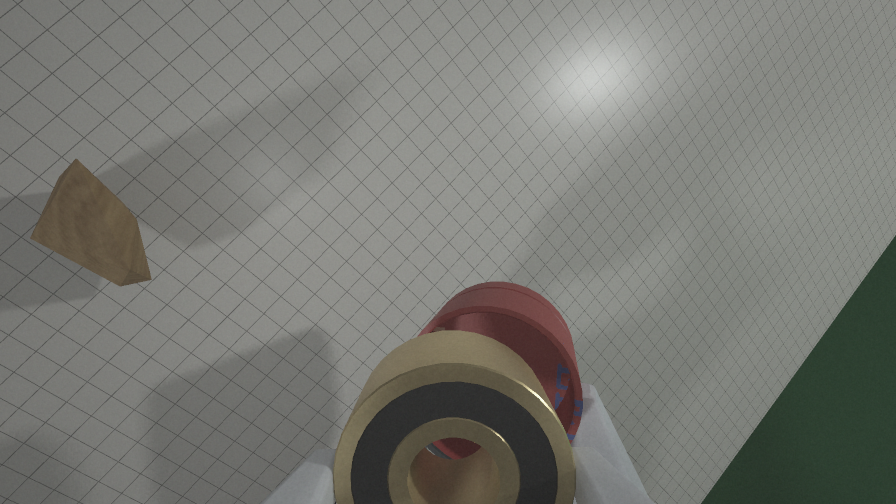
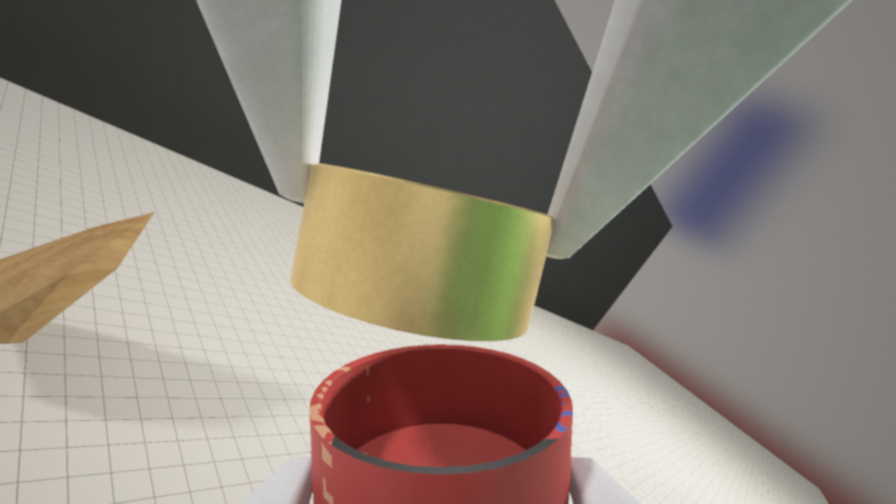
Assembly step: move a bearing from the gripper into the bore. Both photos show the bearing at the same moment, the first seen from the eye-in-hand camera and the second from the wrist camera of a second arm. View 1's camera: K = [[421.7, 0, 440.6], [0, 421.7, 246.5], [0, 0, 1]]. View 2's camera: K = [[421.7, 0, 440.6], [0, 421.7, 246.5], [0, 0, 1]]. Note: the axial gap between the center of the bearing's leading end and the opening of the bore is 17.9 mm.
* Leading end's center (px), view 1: [452, 424]
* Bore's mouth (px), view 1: [487, 394]
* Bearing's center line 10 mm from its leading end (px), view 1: [453, 450]
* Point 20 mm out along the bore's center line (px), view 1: [475, 436]
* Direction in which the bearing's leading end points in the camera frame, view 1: [0.02, -0.09, 1.00]
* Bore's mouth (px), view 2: [441, 389]
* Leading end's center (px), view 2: [412, 296]
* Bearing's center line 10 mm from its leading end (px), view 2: [423, 244]
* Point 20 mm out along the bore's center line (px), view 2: [441, 287]
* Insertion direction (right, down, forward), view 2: [0.00, 0.99, 0.13]
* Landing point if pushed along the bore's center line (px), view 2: [412, 387]
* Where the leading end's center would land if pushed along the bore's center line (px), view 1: [466, 389]

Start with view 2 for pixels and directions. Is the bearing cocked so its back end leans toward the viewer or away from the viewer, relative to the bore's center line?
Away

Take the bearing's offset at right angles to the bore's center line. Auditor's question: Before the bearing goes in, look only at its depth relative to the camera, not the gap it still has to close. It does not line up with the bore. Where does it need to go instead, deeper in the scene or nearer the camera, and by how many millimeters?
Nearer the camera, 1 mm
